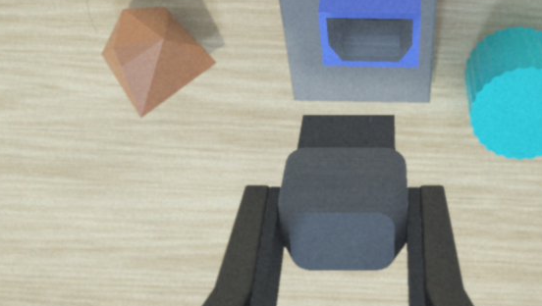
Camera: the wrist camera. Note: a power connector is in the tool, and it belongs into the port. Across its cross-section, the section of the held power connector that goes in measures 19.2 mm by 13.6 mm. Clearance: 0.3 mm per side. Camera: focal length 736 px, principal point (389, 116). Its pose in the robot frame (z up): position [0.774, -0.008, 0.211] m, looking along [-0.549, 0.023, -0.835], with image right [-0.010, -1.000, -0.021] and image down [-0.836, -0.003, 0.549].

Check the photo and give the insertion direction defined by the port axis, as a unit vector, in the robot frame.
[0.29, -0.01, -0.96]
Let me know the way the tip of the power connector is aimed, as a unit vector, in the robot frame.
[-0.02, 0.03, -1.00]
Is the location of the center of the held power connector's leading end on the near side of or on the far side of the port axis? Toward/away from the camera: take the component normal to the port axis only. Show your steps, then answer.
Tip at (349, 141), port at (370, 40)
Gap along the axis ≈ 27.3 mm
Pushed straight in, it lands at (356, 50)
Its miss has a component of 10.8 px to the far side
Scale that way ≈ 3.01 px/mm
Offset = 10.8 / 3.01 = 3.6 mm
So: Far side
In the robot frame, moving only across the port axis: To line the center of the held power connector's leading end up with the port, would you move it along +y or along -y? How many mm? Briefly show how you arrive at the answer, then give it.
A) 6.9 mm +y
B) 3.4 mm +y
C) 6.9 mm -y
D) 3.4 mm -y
Move right ≈ 3.1 mm, along [-0.09, -1.00, -0.02]
Move to the far side ≈ -3.6 mm, along [-0.95, 0.09, -0.29]
y: 3.1 × -1.0 + -3.6 × 0.09 = -3.4 mm
So: D
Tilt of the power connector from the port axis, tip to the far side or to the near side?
Far side
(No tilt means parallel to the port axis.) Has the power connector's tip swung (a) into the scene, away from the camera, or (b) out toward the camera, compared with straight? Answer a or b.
a
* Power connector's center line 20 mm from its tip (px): (345, 199)
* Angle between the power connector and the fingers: 9 degrees
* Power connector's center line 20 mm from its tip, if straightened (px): (343, 221)
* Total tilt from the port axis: 18 degrees
